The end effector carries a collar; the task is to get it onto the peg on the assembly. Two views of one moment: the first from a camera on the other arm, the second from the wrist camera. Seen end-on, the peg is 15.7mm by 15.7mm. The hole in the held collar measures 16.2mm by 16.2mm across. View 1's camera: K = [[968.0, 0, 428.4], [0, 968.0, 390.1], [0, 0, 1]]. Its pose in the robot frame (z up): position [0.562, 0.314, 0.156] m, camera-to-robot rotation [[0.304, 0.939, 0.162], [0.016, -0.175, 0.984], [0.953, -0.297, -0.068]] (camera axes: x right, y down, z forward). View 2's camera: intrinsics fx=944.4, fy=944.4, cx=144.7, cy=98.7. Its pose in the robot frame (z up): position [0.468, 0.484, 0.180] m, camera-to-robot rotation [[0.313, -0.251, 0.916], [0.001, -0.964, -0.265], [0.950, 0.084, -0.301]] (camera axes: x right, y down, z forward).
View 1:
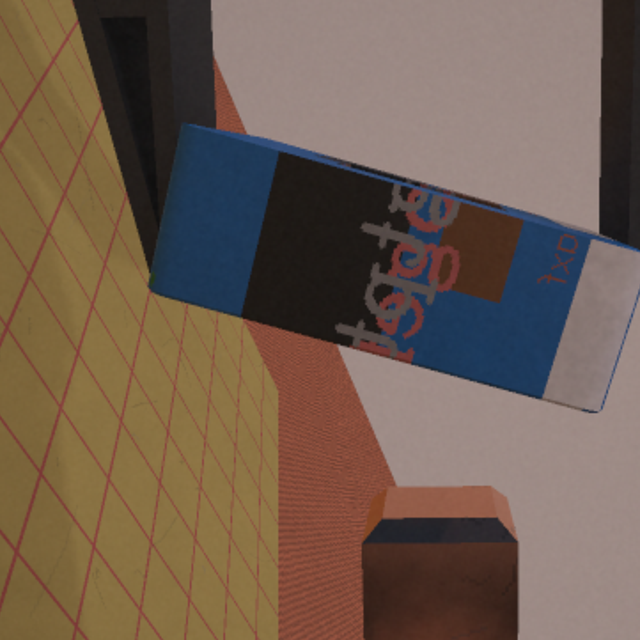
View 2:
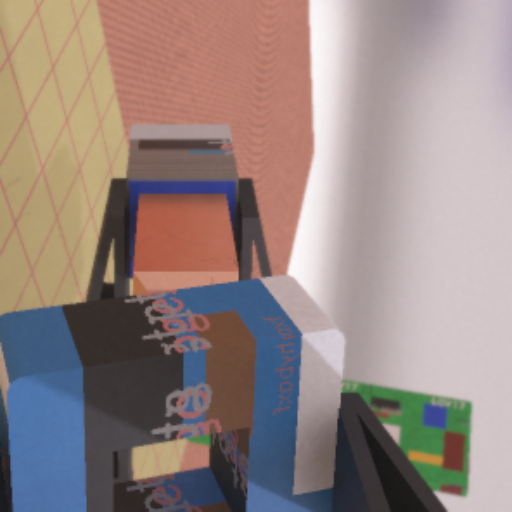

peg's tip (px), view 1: (439, 501)
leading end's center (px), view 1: (388, 319)
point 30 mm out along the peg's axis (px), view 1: (436, 217)
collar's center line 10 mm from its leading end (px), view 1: (414, 222)
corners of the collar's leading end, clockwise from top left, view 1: (140, 291), (239, 251), (552, 338), (604, 418)
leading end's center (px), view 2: (150, 425)
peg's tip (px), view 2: (186, 325)
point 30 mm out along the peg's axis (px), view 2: (191, 452)
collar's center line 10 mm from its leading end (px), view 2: (172, 476)
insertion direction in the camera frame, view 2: [0.02, -0.26, 0.96]
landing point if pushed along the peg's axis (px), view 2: (153, 345)
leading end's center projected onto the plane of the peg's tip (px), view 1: (392, 510)
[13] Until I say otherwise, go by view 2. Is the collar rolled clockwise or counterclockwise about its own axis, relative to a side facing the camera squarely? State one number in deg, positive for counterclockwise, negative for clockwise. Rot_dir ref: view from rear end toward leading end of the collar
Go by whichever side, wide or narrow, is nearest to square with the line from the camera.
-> -19.2
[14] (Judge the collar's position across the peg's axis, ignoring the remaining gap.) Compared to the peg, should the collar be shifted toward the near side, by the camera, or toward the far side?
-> Toward the near side, 3 mm.
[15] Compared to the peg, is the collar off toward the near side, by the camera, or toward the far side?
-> Toward the far side, 3 mm.
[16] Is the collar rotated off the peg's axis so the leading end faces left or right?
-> left
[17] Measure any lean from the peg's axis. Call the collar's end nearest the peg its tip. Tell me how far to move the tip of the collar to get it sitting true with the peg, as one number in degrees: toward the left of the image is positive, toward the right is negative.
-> -16.1°
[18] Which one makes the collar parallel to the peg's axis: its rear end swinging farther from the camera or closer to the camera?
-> closer
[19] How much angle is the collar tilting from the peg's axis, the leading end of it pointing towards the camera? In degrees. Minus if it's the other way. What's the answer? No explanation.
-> 2.9
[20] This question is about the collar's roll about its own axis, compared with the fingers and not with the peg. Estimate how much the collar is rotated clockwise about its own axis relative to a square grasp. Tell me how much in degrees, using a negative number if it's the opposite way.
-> 0.4
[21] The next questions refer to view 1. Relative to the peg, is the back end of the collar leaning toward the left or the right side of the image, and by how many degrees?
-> Toward the right side, 16.1 degrees
